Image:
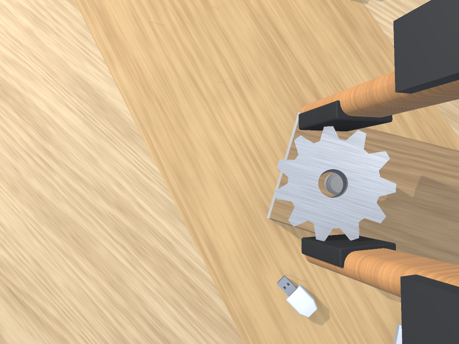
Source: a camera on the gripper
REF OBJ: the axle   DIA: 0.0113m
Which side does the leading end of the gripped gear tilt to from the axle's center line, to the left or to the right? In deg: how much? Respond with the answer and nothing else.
Right, 1 degree

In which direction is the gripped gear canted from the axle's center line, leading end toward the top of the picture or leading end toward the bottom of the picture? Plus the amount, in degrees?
Down, 2 degrees
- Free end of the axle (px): (339, 183)
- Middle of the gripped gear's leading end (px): (330, 184)
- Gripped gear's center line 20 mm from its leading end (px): (332, 183)
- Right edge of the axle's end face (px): (348, 184)
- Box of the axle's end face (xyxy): [330, 175, 348, 192]
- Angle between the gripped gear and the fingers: 33 degrees
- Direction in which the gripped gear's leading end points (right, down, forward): [0.23, 0.04, 0.97]
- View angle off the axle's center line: 5 degrees

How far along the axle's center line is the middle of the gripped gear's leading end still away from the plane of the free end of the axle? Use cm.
Unclear when looking along the axis: roughly 0.00 to 0.60 cm. A side view would help.
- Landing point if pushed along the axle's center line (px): (329, 184)
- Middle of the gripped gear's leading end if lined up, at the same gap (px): (340, 184)
